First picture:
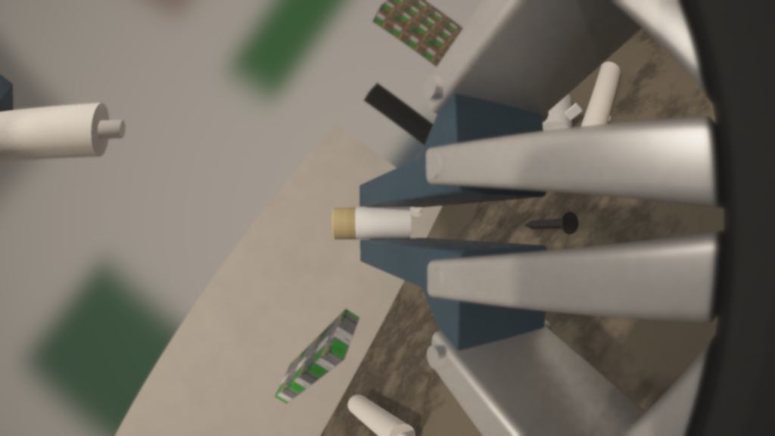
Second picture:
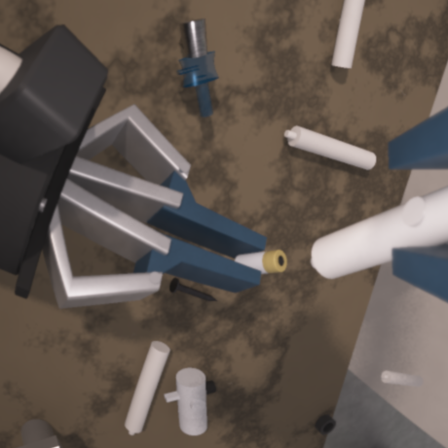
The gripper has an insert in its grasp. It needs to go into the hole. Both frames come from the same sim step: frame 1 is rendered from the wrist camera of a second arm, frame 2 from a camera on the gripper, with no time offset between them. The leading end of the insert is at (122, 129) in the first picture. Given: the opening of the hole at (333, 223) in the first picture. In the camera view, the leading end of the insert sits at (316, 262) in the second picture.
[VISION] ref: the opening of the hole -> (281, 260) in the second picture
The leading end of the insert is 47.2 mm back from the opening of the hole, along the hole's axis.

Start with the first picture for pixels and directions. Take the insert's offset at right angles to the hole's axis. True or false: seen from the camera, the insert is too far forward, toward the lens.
True
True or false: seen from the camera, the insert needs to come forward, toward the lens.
False
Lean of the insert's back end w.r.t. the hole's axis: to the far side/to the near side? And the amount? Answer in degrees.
near side, 21°
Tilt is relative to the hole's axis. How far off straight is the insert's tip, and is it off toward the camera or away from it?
21°, away from the camera
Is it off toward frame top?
Yes
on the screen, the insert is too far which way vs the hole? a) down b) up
b
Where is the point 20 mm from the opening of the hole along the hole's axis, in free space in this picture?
(272, 224)
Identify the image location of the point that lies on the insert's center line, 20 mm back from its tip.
(55, 132)
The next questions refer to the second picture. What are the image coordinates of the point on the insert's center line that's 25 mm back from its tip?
(372, 242)
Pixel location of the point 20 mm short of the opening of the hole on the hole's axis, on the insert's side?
(318, 256)
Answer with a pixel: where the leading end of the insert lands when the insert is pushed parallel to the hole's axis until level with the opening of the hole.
(207, 274)
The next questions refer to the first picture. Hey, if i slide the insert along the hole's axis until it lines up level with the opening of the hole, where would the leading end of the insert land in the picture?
(311, 109)
